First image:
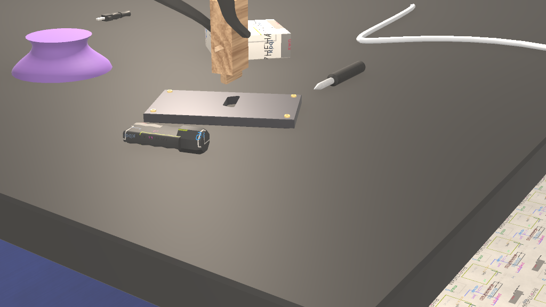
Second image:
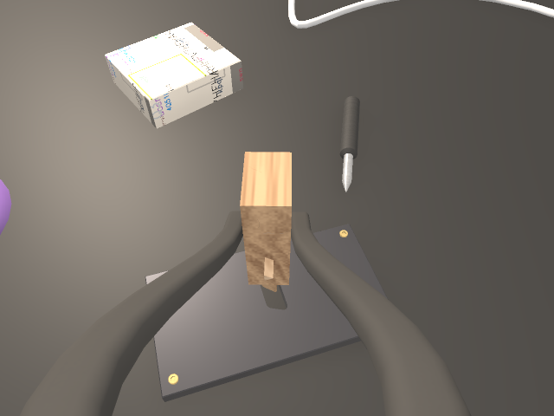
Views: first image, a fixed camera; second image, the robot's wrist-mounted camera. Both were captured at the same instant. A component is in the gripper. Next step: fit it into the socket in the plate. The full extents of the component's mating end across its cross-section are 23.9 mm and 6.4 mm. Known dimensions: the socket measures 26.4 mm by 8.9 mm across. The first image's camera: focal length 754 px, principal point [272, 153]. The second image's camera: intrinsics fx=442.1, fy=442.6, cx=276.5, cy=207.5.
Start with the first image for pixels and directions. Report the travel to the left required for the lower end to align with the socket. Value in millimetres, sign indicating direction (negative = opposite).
0
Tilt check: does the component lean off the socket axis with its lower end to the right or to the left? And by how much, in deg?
0 deg
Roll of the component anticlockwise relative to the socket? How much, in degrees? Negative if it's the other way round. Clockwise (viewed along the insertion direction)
-18
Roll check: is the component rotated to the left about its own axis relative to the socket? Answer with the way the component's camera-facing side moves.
yes
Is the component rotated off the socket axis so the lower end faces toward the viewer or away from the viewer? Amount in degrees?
0 deg
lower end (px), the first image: [230, 79]
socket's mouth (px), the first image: [231, 101]
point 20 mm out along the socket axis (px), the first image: [230, 73]
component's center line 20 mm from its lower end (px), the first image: [230, 51]
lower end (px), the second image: [269, 268]
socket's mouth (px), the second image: [270, 285]
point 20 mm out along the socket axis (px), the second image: [269, 262]
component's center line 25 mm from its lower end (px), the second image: [268, 234]
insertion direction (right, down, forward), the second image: [0.00, 0.63, 0.78]
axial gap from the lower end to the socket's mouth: 16 mm
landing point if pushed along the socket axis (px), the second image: [270, 286]
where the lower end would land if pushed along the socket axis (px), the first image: [231, 101]
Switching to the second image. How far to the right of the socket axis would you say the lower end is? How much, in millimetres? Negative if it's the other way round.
0
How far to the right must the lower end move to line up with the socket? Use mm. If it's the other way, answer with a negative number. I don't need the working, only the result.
0
